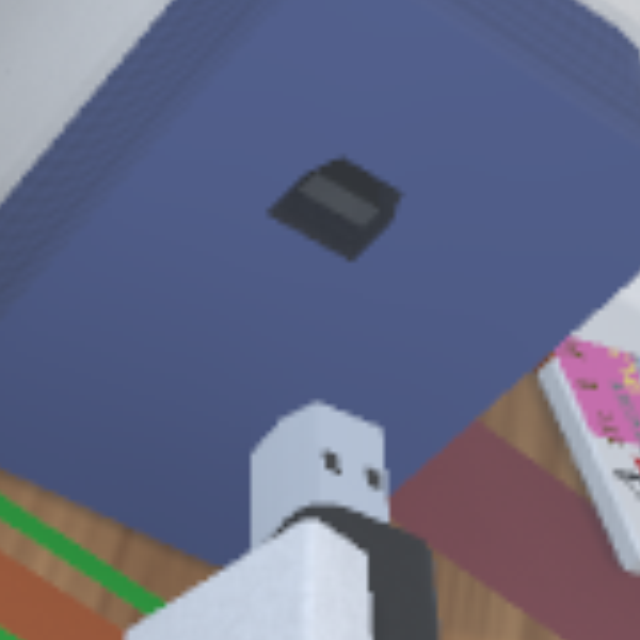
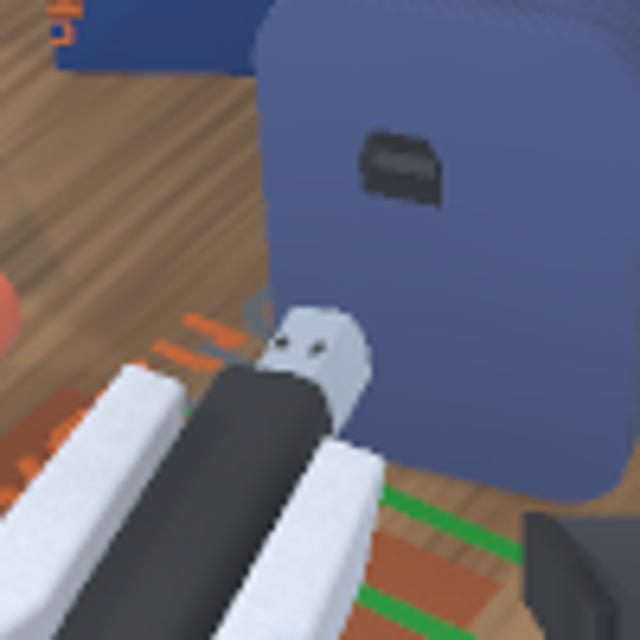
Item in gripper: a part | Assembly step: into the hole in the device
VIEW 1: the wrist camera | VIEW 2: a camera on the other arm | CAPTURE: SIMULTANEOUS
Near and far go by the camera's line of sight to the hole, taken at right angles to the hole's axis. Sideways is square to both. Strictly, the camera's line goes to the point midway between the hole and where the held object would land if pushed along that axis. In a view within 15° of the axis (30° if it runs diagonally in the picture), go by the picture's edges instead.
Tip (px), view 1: x=322, y=442
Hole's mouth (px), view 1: x=340, y=207
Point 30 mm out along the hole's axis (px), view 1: x=363, y=486
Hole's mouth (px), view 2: x=400, y=167
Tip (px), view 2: x=327, y=337
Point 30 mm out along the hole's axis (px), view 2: x=287, y=352
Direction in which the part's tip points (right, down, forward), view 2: [0.40, -0.62, 0.68]
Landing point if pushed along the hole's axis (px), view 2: x=406, y=206
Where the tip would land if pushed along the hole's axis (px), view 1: x=310, y=246

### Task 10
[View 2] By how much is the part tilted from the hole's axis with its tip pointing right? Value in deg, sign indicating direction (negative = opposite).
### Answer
0

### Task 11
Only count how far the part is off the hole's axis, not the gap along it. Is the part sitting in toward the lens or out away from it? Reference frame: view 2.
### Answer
out

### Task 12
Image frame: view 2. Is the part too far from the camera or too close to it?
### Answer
Too far from the camera, by 4.0 mm.

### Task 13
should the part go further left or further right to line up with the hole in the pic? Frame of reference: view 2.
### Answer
further left

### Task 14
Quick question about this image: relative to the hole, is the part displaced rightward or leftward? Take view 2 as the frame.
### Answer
It's displaced rightward.
